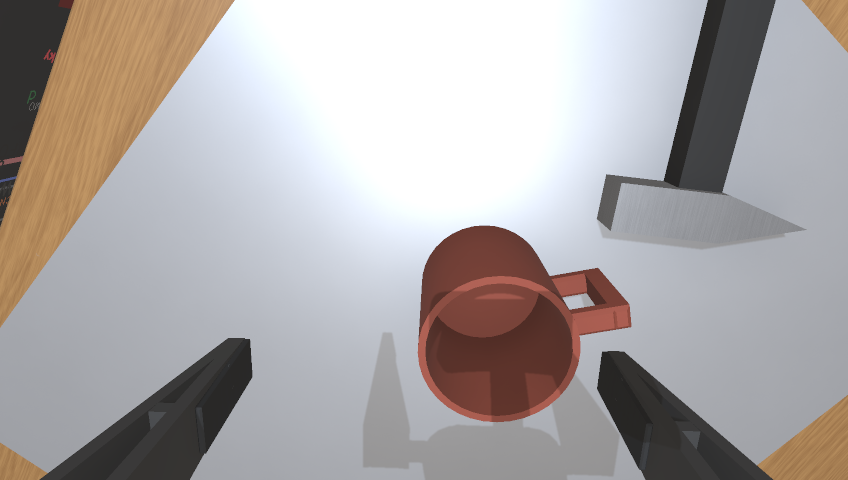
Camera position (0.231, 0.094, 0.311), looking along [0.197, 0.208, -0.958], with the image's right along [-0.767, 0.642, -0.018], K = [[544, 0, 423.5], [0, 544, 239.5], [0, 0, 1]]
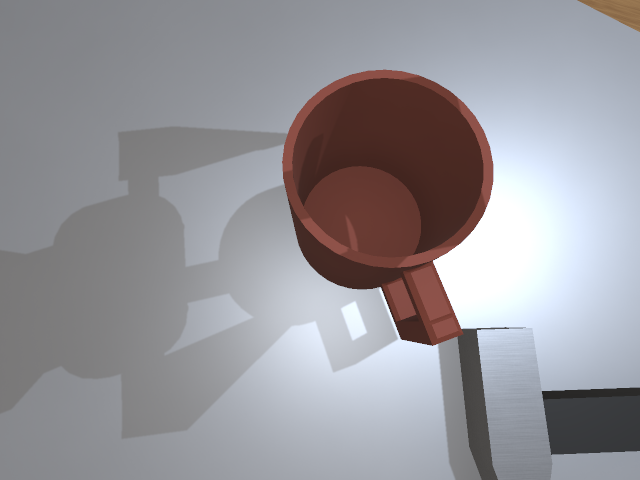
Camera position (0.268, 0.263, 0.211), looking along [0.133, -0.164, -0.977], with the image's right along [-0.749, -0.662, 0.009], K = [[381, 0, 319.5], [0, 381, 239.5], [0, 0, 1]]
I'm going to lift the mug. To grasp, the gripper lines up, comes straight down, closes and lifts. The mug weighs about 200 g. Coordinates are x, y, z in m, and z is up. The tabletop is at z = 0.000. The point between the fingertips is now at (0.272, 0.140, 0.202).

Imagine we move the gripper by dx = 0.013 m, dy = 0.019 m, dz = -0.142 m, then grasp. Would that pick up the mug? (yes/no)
no

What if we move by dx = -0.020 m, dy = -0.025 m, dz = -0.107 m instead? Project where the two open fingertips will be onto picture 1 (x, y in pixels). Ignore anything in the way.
(329, 152) and (526, 158)

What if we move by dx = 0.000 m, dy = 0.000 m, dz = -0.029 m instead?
(285, 305) and (568, 315)
